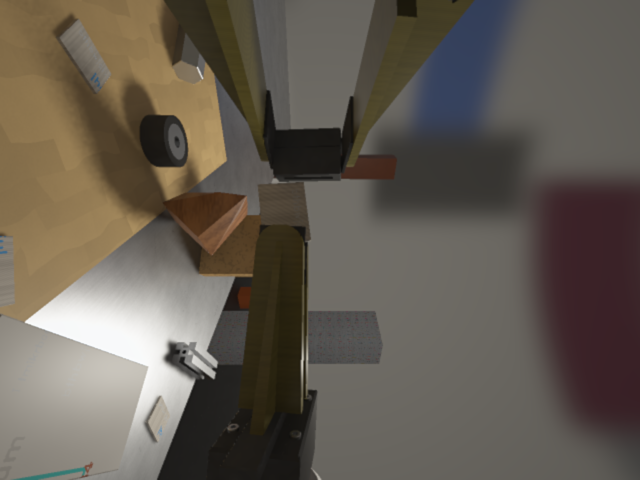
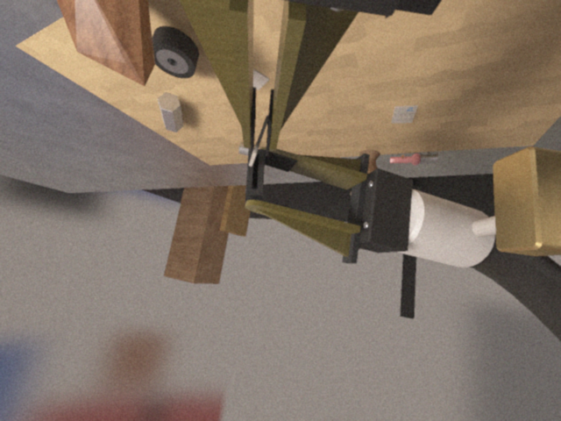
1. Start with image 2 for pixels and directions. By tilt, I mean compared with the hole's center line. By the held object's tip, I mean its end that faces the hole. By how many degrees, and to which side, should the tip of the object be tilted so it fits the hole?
5° to the right
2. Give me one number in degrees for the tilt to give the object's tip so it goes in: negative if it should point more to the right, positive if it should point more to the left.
-5°
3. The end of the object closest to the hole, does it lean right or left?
It leans left.
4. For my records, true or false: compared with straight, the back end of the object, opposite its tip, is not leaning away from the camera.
True
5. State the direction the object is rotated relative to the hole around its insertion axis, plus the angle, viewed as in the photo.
clockwise, 15°
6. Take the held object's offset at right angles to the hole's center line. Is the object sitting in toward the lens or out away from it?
out
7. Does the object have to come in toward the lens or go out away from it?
in
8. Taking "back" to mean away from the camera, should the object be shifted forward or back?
forward
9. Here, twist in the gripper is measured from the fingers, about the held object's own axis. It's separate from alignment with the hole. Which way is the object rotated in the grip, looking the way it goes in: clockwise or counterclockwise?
clockwise
